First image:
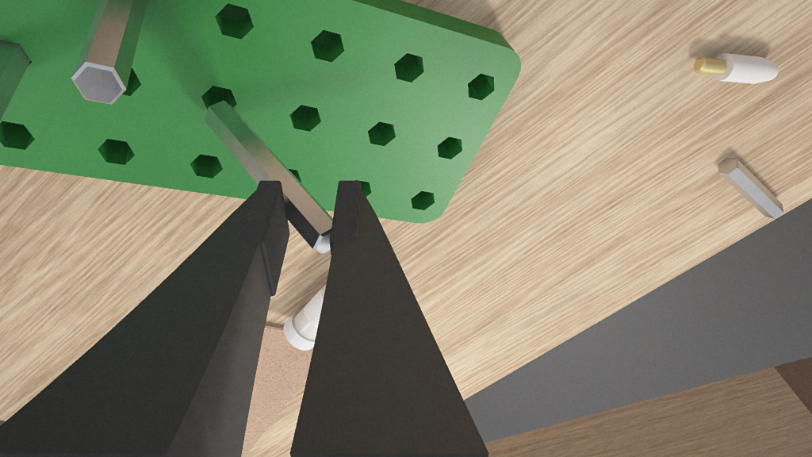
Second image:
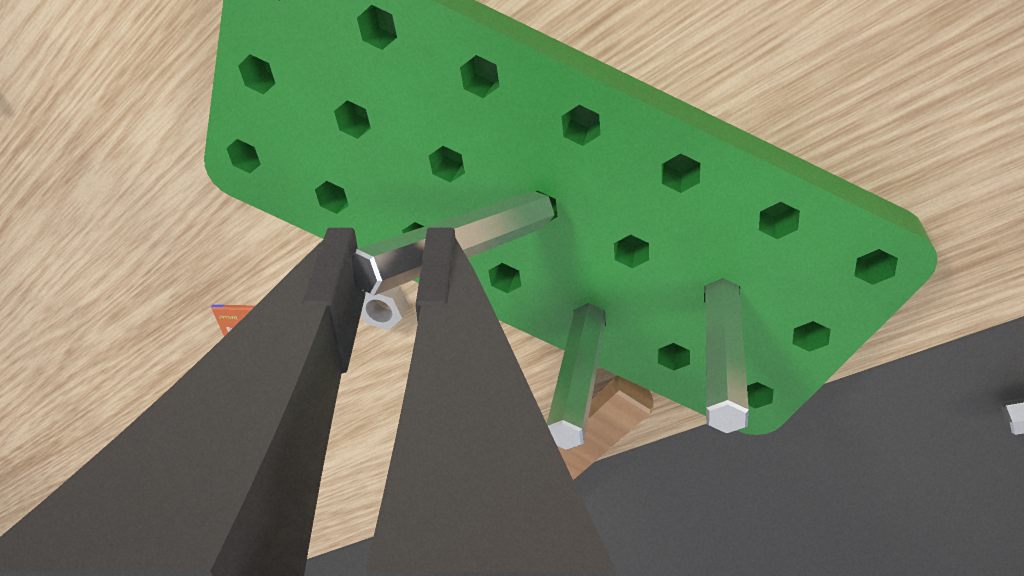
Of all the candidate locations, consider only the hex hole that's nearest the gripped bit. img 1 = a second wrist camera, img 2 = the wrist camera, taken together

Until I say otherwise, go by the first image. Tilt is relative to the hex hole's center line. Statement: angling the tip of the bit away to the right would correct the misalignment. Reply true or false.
true
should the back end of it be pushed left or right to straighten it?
left
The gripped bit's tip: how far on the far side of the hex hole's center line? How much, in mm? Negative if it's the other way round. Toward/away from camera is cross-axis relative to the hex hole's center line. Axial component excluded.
2
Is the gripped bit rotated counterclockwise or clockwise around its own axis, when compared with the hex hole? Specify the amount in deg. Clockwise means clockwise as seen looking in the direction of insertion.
21 degrees counterclockwise
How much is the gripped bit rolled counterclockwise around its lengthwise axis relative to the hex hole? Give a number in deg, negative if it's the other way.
21
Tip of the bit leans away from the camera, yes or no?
No
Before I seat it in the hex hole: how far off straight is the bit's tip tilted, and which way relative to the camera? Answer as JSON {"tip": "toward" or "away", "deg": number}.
{"tip": "toward", "deg": 4}
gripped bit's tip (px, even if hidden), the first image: (218,113)
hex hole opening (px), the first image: (219,100)
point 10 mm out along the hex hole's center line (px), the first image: (219,119)
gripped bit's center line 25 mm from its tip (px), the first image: (264,166)
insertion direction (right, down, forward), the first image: [-0.22, -0.69, 0.69]
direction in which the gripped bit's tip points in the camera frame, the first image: [-0.63, -0.65, 0.42]
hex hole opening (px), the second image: (539,208)
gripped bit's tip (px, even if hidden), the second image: (540,208)
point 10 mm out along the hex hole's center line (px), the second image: (531,228)
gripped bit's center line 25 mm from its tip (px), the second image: (471,234)
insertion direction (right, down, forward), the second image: [0.22, -0.56, 0.80]
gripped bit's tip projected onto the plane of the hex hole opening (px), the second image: (543,202)
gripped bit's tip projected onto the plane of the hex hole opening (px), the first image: (218,106)
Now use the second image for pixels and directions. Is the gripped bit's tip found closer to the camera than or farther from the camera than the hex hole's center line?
closer
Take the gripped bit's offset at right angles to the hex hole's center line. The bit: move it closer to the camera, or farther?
Farther
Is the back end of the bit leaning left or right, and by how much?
Left, 29°
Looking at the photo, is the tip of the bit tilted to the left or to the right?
To the right.
